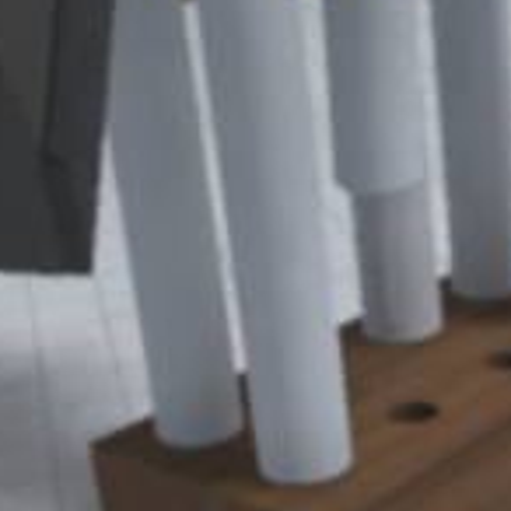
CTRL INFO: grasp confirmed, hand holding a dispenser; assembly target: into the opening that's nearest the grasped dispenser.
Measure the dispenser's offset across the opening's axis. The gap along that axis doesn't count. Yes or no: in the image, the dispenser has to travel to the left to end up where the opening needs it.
No
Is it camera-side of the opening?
No.
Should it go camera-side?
Yes.
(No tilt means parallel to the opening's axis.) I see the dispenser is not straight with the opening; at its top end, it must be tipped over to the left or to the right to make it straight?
It must be tipped to the left.
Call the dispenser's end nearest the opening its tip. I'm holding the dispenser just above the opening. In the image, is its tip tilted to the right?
No
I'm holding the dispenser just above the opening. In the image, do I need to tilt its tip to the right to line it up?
Yes
